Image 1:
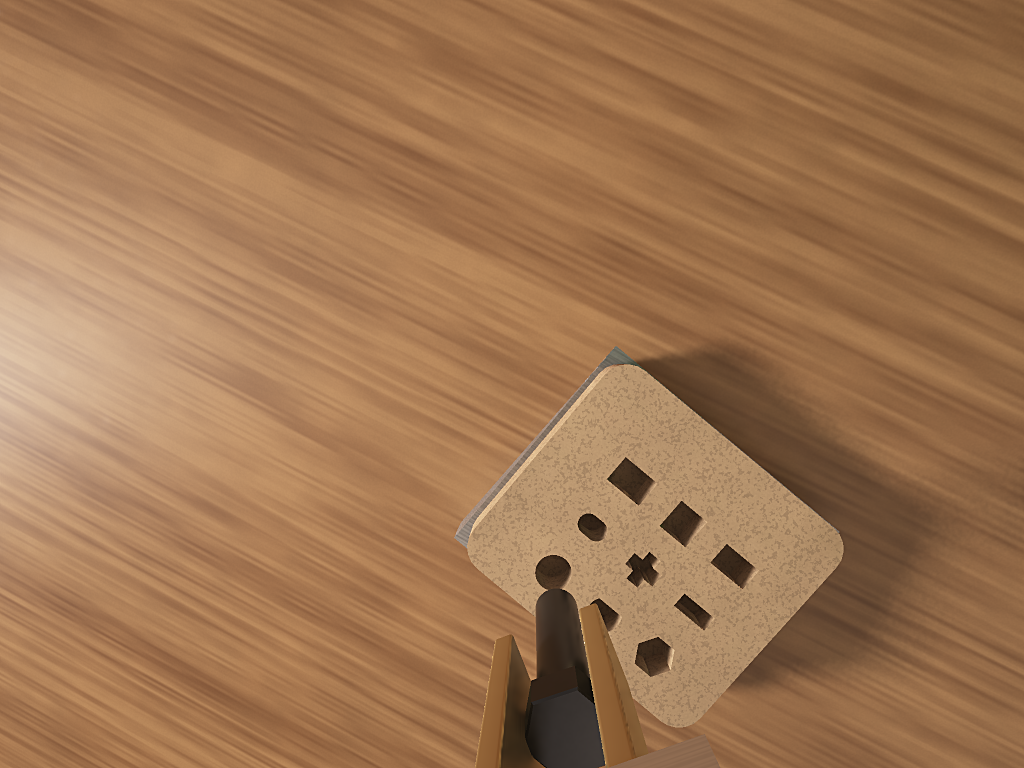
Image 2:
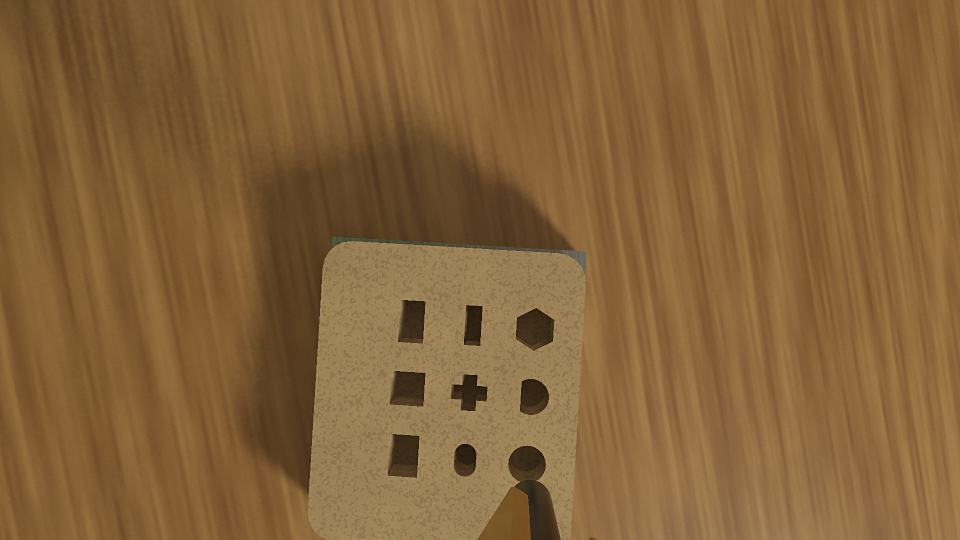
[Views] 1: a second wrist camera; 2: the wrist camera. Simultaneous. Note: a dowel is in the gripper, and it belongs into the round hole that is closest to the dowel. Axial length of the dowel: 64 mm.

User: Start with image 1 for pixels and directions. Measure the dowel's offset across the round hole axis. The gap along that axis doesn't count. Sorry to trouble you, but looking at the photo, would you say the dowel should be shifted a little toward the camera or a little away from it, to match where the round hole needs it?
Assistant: away
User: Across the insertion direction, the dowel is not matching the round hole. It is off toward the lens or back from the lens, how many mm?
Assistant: Toward the lens, 1 mm.
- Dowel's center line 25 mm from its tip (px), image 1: (560, 647)
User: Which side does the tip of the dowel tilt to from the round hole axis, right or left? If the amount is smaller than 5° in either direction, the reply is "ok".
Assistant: ok
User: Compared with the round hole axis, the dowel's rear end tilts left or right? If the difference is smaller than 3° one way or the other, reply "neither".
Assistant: neither
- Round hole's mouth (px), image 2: (526, 464)
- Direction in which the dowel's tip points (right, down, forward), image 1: [0.04, -0.05, 1.00]
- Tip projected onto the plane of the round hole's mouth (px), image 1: (552, 570)
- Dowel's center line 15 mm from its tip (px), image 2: (532, 520)
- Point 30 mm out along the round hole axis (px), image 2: (531, 493)
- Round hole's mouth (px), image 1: (553, 572)
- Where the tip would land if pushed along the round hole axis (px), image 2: (525, 466)
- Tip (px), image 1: (556, 609)
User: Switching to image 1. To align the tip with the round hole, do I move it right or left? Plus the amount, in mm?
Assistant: 0 mm
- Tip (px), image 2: (530, 501)
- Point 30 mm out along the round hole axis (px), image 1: (556, 606)
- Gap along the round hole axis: 34 mm
